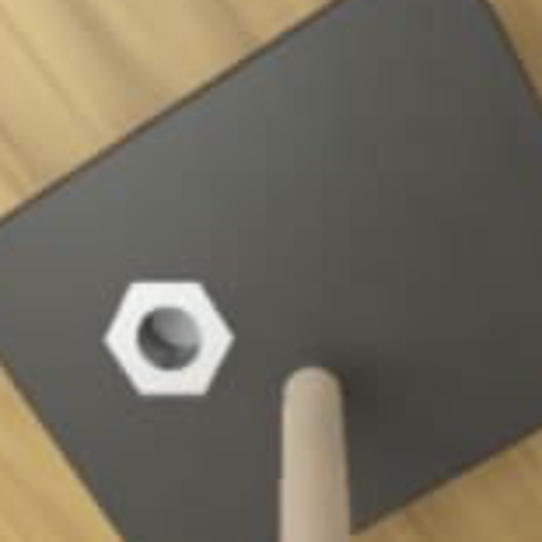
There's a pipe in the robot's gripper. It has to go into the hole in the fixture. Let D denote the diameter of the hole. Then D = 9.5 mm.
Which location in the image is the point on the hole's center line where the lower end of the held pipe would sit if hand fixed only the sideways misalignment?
[158, 356]
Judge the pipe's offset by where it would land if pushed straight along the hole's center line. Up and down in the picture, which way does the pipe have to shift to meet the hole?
Up
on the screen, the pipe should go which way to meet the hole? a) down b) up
b
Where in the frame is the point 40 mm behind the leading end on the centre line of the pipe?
[315, 510]
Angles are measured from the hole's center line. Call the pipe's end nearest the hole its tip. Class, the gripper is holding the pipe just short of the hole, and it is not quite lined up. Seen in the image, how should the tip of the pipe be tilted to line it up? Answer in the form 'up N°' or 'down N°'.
down 5°
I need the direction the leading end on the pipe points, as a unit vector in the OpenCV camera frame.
[-0.03, -0.47, 0.88]
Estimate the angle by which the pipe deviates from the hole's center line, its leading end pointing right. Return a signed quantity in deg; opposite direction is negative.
-3
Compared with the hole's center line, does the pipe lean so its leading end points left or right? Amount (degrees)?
Left, 3°
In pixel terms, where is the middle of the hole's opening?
[168, 338]
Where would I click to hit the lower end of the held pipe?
[312, 394]
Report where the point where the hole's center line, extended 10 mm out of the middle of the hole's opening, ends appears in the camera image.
[159, 354]
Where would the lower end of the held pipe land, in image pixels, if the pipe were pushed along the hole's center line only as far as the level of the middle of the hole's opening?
[315, 375]
